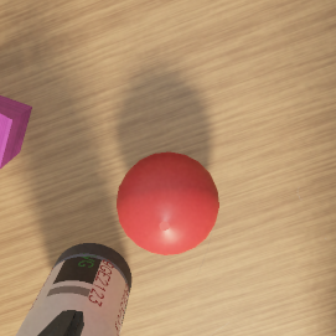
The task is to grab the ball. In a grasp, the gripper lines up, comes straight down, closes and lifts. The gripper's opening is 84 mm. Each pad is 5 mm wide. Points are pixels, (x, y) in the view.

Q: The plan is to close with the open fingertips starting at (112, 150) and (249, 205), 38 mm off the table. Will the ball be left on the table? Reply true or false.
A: true
